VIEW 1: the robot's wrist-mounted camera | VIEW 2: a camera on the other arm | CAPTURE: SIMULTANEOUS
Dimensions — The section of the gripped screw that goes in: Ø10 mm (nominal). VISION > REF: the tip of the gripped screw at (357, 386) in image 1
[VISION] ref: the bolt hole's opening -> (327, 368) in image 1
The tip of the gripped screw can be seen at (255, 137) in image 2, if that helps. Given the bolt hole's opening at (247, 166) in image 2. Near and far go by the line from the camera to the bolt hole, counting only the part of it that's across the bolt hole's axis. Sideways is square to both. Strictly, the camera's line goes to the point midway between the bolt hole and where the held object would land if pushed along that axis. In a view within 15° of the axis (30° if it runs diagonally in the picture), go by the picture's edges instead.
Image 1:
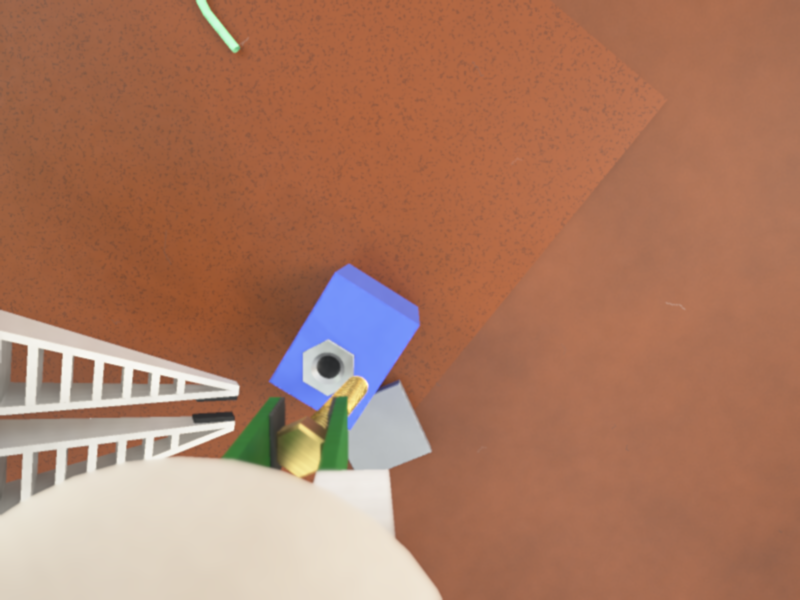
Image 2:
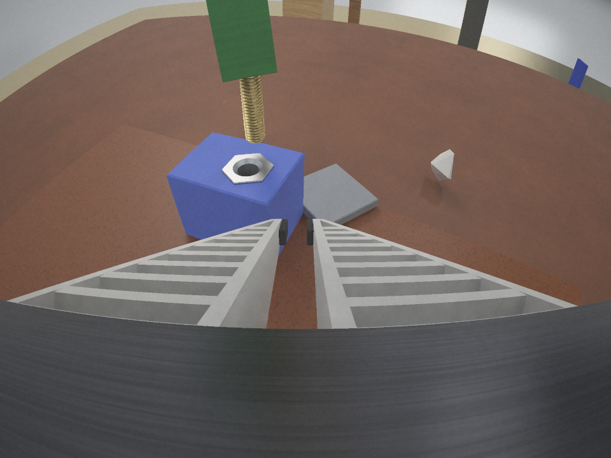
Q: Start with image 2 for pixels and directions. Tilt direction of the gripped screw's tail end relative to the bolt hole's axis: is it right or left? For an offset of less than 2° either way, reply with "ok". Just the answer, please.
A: ok
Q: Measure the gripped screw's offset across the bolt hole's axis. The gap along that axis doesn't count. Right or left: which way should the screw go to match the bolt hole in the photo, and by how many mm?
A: Left, 5 mm
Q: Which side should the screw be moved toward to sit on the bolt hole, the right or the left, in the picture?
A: left
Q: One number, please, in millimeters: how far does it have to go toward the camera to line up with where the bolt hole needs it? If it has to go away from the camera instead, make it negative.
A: +14 mm
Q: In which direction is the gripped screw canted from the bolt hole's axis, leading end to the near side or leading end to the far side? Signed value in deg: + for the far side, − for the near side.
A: 10
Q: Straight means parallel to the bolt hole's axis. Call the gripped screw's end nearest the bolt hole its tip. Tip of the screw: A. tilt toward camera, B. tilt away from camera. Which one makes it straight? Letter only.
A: A
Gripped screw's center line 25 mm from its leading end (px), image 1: (337, 408)
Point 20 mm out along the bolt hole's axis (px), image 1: (319, 383)
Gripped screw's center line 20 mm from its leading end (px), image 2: (252, 106)
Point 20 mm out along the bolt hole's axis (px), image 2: (243, 132)
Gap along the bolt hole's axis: 8 mm
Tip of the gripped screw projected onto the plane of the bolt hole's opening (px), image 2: (256, 150)
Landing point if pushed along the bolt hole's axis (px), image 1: (359, 380)
